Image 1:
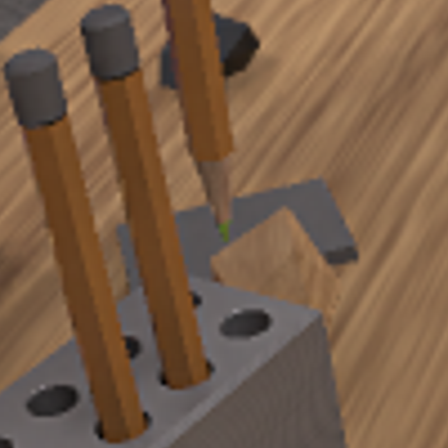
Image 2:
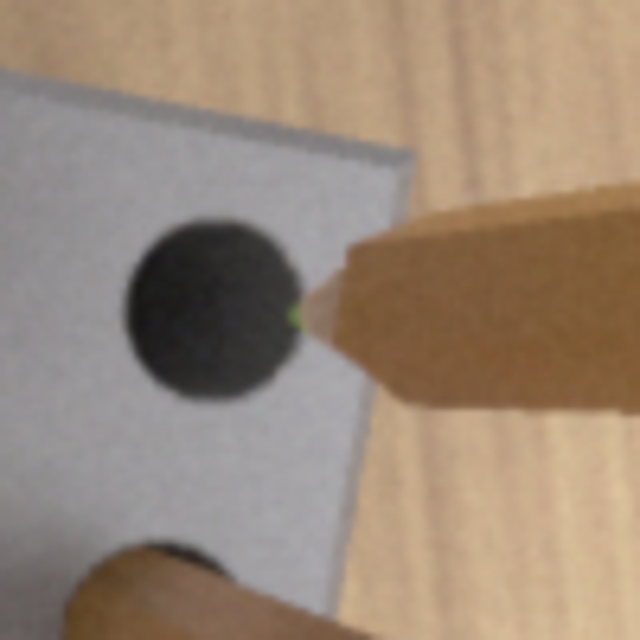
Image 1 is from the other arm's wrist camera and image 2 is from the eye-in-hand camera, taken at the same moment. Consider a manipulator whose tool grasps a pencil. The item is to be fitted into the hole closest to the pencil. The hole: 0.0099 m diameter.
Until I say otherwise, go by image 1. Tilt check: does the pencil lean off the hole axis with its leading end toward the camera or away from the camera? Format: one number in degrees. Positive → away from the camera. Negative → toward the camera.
-1
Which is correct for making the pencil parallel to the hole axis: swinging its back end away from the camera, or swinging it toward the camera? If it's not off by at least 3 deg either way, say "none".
none
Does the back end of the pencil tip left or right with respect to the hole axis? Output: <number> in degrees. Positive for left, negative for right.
-2
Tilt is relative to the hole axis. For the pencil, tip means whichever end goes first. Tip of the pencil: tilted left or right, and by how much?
Left by 2°
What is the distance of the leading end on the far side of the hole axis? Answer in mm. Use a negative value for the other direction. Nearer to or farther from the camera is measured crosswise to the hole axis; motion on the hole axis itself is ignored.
0.2
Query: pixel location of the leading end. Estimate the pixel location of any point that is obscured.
[226, 241]
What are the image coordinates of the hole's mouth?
[245, 323]
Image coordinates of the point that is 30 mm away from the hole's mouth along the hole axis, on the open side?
[216, 185]
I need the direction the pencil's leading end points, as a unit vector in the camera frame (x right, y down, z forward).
[0.14, 0.88, 0.46]
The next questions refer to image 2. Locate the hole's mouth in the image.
[215, 310]
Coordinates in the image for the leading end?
[299, 316]
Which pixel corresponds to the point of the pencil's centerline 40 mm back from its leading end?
[612, 297]
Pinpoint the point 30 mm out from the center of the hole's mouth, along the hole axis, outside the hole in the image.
[379, 320]
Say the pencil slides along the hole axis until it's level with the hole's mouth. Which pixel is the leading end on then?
[208, 310]
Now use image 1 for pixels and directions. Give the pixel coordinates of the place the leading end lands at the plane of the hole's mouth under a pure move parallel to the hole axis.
[243, 323]
